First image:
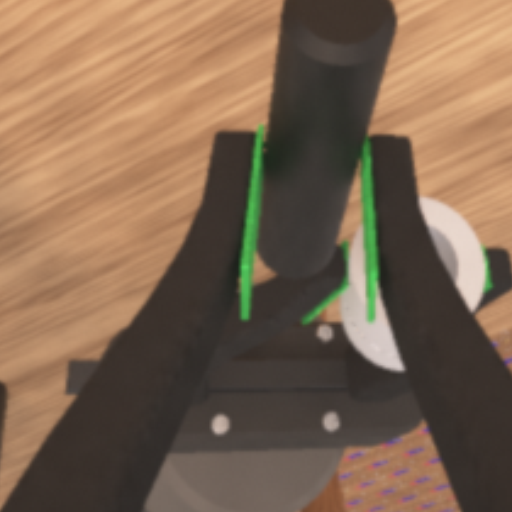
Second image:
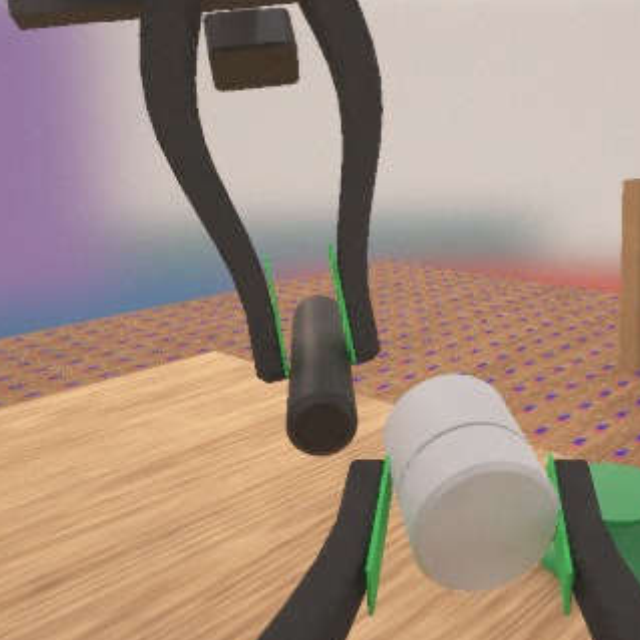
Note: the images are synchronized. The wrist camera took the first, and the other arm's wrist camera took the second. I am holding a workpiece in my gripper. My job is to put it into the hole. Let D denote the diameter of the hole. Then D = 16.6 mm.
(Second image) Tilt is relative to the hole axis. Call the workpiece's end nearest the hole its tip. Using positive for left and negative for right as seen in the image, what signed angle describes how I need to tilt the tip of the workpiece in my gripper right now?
-2°

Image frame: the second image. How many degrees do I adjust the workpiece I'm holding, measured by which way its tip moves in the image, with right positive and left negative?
2°

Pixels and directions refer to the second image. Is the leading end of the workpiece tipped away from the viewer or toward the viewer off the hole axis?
toward

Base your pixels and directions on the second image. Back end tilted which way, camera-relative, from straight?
Away from the camera.
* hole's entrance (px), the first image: (417, 263)
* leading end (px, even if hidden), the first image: (294, 240)
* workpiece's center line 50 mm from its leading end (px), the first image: (321, 105)
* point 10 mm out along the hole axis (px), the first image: (424, 248)
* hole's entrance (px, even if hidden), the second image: (446, 432)
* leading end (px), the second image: (322, 428)
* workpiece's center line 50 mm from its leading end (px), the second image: (319, 346)
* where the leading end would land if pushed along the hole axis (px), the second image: (326, 458)
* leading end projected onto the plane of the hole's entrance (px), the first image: (292, 259)

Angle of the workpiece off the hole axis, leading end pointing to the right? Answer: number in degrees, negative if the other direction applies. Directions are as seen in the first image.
-1
